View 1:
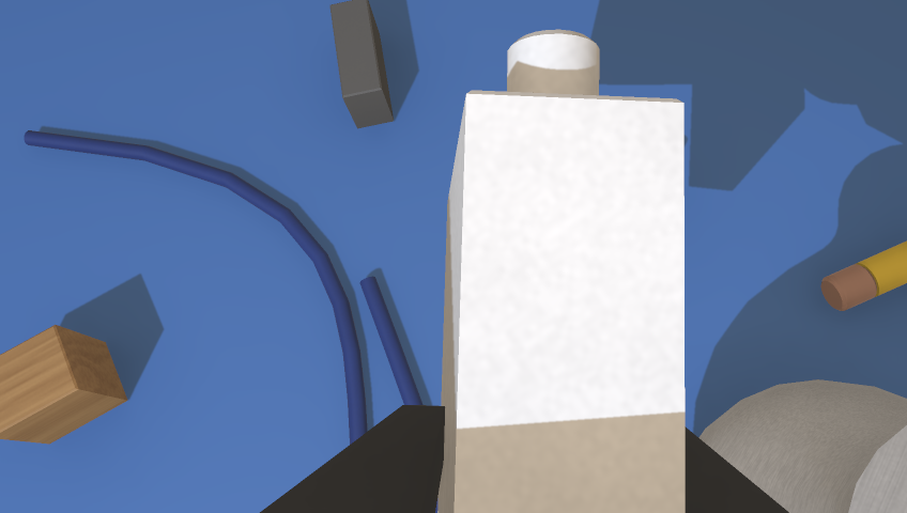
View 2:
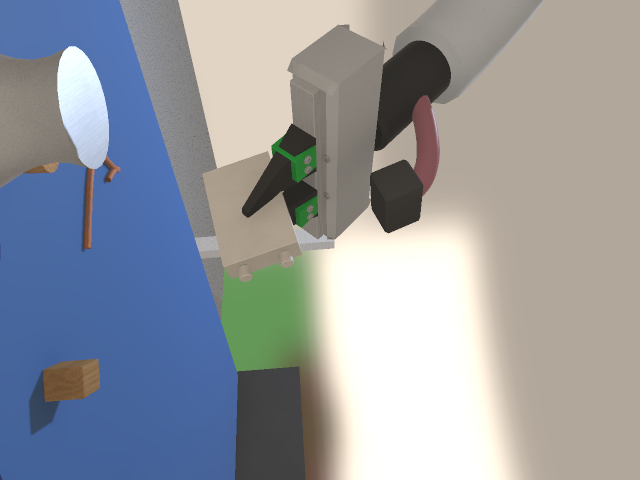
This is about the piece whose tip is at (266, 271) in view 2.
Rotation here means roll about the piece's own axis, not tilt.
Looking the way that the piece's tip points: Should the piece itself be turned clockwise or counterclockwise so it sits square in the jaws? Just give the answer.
counterclockwise
